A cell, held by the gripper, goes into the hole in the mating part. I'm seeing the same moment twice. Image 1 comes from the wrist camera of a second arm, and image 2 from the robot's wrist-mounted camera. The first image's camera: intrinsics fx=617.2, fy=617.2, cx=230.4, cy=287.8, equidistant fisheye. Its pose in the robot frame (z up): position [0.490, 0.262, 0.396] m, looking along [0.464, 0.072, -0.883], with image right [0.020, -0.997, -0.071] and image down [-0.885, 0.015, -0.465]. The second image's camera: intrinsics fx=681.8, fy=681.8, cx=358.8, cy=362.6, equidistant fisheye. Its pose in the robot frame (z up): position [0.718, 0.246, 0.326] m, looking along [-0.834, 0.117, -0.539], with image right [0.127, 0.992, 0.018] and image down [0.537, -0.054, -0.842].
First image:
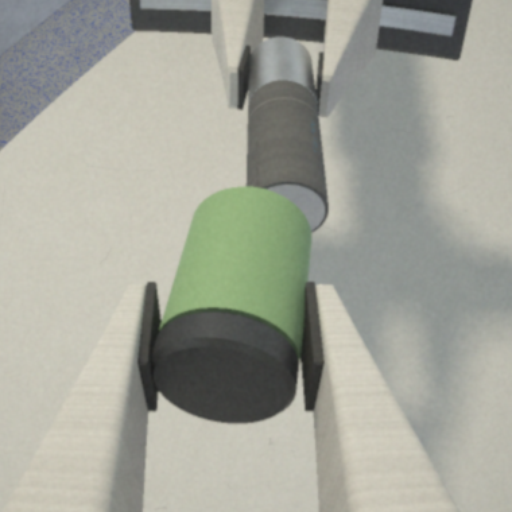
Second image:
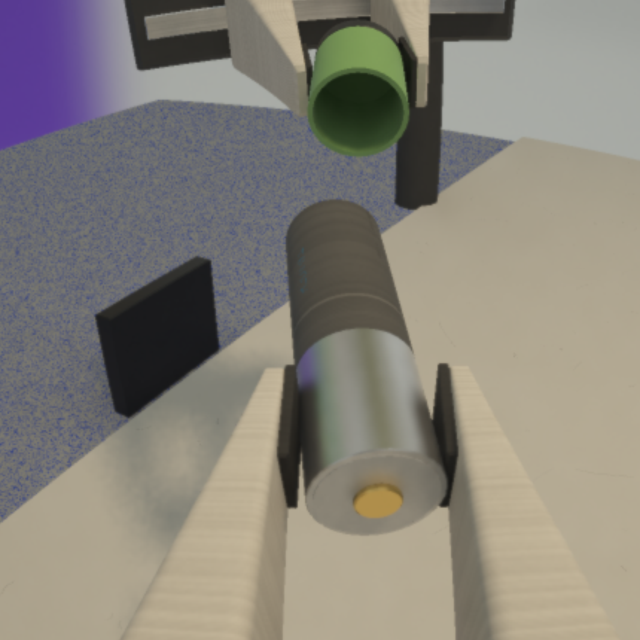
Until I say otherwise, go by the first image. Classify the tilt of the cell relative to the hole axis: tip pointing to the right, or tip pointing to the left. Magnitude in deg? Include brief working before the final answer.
Tip at [287, 212]
50 mm back along its center line: [282, 97]
If it were straight, that would be at [301, 109]
The difference has a component of 20.6 px to the left
At about 3.22 px/mm, that's 20.6 / 3.22 = 6.4 mm
Its tail end leans asin(6.4 / 50) = 7° that way, so its tip points to the right
So: 7° right

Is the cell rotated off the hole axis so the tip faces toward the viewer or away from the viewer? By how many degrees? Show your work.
Tip at [287, 212]
50 mm back along its center line: [282, 97]
If it were straight, that would be at [301, 109]
The difference has a component of 10.4 px toward the viewer
At about 2.73 px/mm, that's 10.4 / 2.73 = 3.8 mm
Its tail end leans asin(3.8 / 50) = 4° that way, so its tip points away from the viewer
So: 4° away

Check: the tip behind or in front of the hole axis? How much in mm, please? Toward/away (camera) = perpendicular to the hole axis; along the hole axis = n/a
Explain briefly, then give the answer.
The first image: tip at [287, 212], hole at [251, 234]
The second image: tip at [332, 239], hole at [358, 113]
Let g be the gap along the axis, d the offset away from the first image's camera, and s the offset to the right in the first image
s ≈ 7.2 mm
In the first image it looks 7.3 mm out along the axis: 0.69 g - 0.73 d + 0.03 s = 7.3
In the second image it looks 27.9 mm out along the axis: 0.44 g + 0.89 d + 0.08 s = 27.9
Solving: g = 28.1 mm, d = 16.8 mm
So: 16.8 mm behind
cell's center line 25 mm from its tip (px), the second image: [344, 308]
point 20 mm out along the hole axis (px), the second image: [358, 154]
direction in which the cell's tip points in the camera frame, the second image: [-0.12, -0.67, 0.73]
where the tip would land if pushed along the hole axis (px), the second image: [336, 174]
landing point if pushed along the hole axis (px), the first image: [275, 294]

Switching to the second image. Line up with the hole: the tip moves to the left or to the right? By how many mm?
5.0 mm right

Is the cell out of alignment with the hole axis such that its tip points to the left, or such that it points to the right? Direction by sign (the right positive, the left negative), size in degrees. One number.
-7

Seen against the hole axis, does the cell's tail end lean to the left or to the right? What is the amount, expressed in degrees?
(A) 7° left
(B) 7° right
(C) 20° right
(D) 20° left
B
